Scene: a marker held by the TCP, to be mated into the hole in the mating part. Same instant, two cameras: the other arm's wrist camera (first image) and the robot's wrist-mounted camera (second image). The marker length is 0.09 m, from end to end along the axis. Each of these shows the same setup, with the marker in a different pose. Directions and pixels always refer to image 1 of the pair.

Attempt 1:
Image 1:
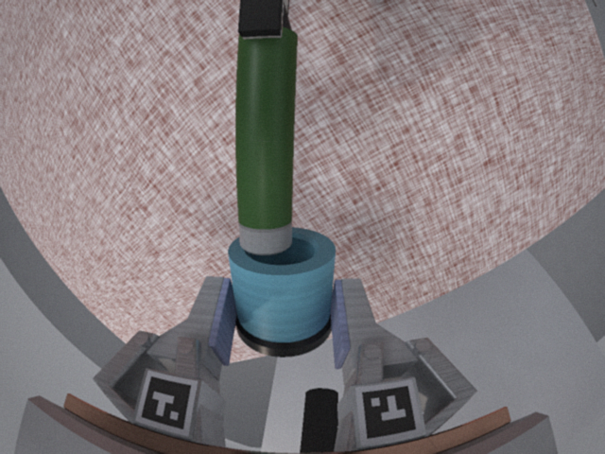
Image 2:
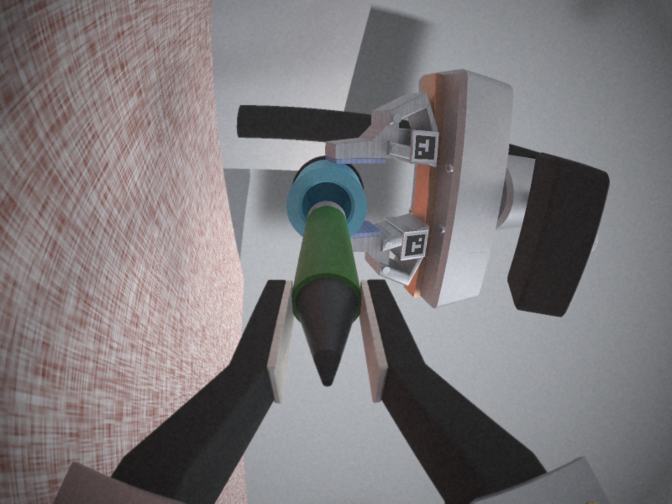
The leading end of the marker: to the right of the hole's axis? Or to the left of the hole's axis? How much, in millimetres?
5.2 mm left

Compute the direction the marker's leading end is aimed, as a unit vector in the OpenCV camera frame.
[-0.03, 0.92, 0.38]

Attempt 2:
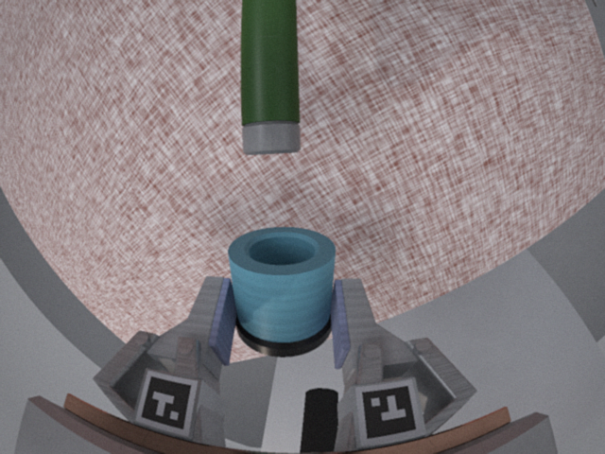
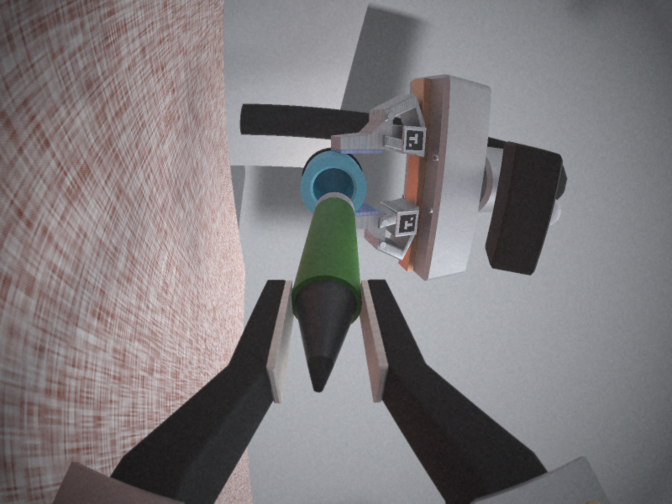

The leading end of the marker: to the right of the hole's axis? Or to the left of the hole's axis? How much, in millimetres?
2.5 mm left

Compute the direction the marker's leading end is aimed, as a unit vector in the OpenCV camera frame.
[0.03, 0.95, 0.31]

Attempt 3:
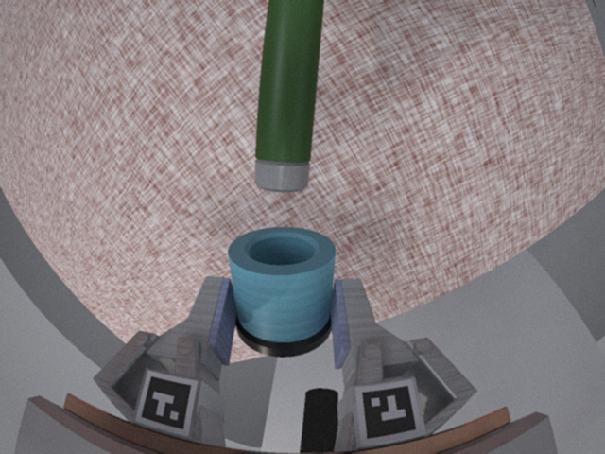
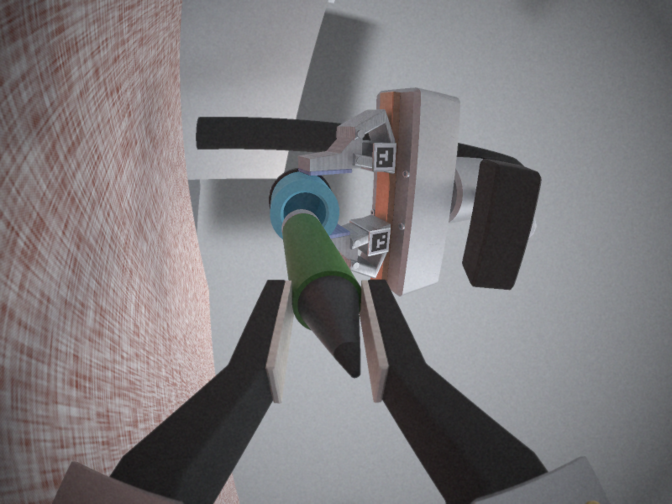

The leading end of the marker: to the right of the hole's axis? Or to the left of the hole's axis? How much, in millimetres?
0.2 mm right

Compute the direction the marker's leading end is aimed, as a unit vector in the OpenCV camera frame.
[-0.08, 0.92, 0.38]

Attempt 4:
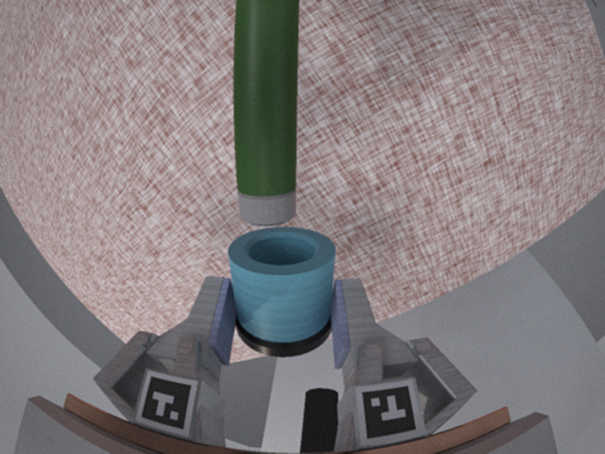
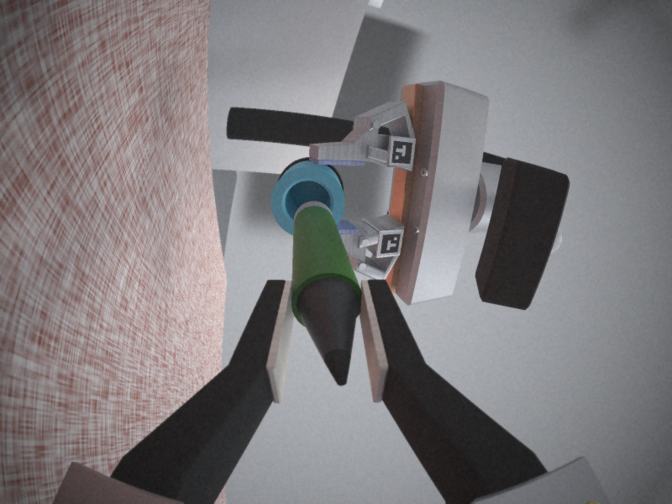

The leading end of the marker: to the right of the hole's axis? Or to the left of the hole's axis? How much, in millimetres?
4.1 mm left

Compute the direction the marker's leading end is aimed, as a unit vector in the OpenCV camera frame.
[-0.02, 0.90, 0.43]

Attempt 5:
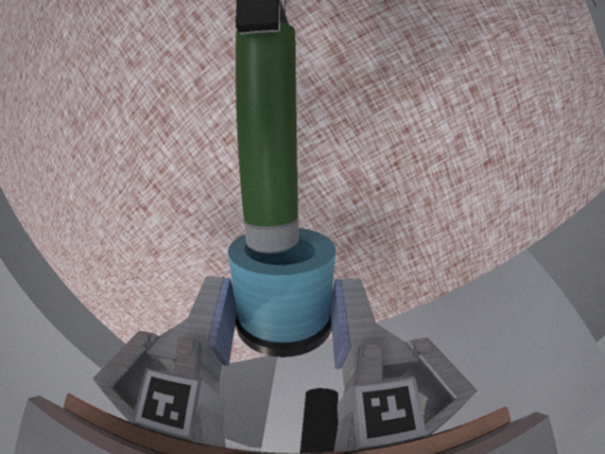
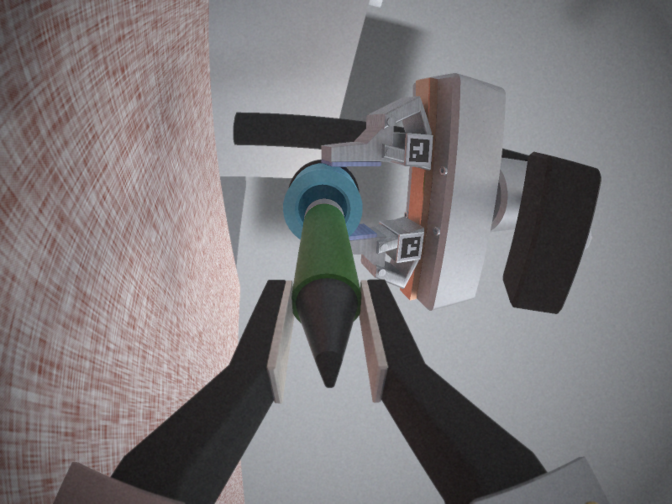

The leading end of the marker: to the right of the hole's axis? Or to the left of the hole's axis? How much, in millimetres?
3.0 mm left

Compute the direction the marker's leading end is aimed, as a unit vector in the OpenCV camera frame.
[0.01, 0.92, 0.38]

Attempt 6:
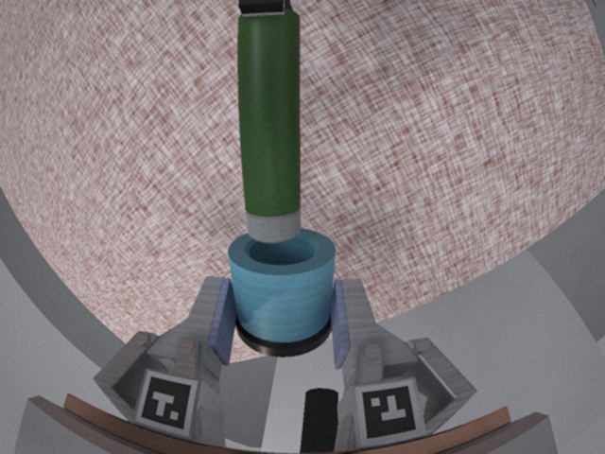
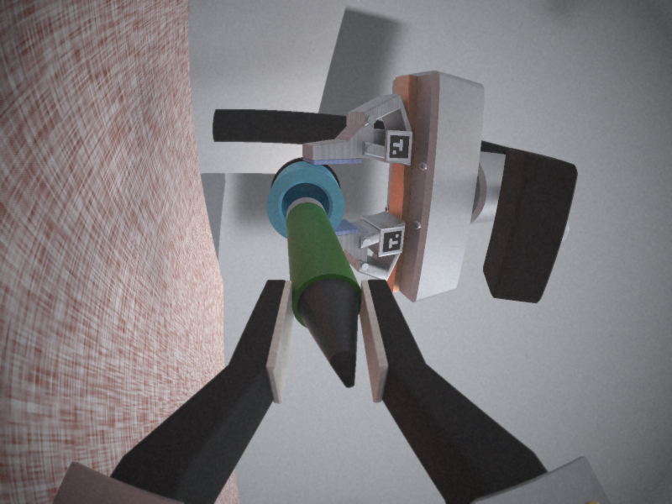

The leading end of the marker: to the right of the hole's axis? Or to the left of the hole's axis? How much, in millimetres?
2.3 mm left

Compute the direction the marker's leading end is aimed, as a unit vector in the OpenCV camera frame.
[0.00, 0.90, 0.44]
